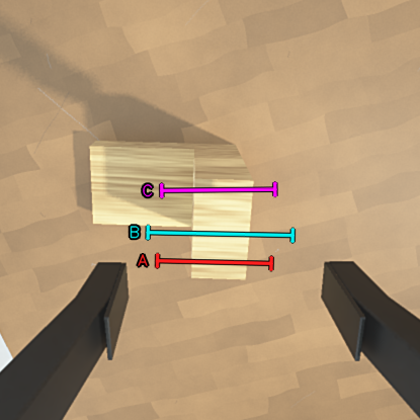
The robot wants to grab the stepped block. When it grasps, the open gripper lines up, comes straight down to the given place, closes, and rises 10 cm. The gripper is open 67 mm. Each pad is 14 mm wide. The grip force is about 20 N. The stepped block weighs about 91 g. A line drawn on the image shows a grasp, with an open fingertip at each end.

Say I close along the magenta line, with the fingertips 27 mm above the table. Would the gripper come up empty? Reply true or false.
false
